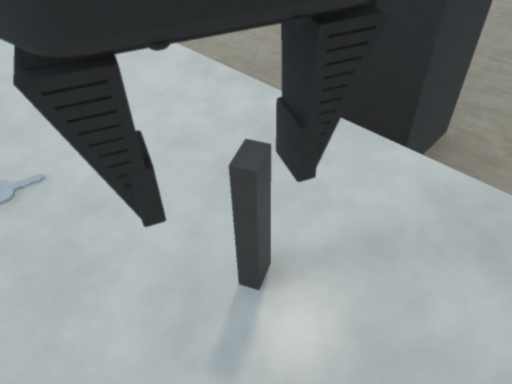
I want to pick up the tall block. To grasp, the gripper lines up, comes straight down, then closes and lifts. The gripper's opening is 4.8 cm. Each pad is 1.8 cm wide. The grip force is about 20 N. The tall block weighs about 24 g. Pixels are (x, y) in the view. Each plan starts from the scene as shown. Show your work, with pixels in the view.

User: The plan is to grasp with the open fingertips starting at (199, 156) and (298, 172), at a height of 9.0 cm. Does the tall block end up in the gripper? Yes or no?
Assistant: Way in: clear.
The fingers overlap it by 0.4 cm from their tips.
Width at the pads: 1.3 cm
Once gripped, the pads press on it head-on.
Weight: about 24 g
Center of mass: (253, 222), 0.3 cm horizontally from the middle of where it's gripped
The pads can hold that.
Answer: Yes

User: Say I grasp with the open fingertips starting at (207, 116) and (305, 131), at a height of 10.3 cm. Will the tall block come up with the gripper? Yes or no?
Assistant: Way in: clear.
Between the pads: nothing. They close 0.9 cm short of it.
Answer: No

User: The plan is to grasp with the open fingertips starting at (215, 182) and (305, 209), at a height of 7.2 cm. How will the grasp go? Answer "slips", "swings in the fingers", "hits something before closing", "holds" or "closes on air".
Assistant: Way in: clear.
The fingers overlap it by 2.2 cm from their tips.
Width at the pads: 1.5 cm
Once gripped, the pads press on it head-on.
Weight: about 24 g
Center of mass: (253, 222), 0.5 cm horizontally from the middle of where it's gripped
The pads can hold that.
Answer: holds

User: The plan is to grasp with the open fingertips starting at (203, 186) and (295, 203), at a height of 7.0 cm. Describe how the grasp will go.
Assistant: Way in: clear.
The fingers overlap it by 2.4 cm from their tips.
Width at the pads: 1.3 cm
Once gripped, the pads press on it head-on.
Weight: about 24 g
Center of mass: (253, 222), 0.4 cm horizontally from the middle of where it's gripped
The pads can hold that.
Answer: It's held firmly, and lifts cleanly.

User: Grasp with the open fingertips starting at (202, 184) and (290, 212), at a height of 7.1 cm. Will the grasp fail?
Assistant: Way in: clear.
The fingers overlap it by 2.3 cm from their tips.
Width at the pads: 1.3 cm
Once gripped, the pads press on it head-on.
Weight: about 24 g
Center of mass: (253, 222), 0.6 cm horizontally from the middle of where it's gripped
The pads can hold that.
Answer: No.

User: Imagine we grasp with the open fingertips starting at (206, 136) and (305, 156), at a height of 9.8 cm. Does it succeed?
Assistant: Way in: clear.
Between the pads: nothing. They close 0.4 cm short of it.
Answer: No.

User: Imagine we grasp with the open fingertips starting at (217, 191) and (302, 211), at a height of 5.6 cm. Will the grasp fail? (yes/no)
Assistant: Way in: clear.
The fingers overlap it by 3.8 cm from their tips.
Width at the pads: 1.2 cm
Once gripped, the pads press on it head-on.
Weight: about 24 g
Center of mass: (253, 222), 0.7 cm horizontally from the middle of where it's gripped
The pads can hold that.
Answer: no

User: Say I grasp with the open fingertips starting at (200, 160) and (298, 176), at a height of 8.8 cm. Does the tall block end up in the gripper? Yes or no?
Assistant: Way in: clear.
The fingers overlap it by 0.6 cm from their tips.
Width at the pads: 1.3 cm
Once gripped, the pads press on it head-on.
Weight: about 24 g
Center of mass: (253, 222), 0.4 cm horizontally from the middle of where it's gripped
The pads can hold that.
Answer: Yes
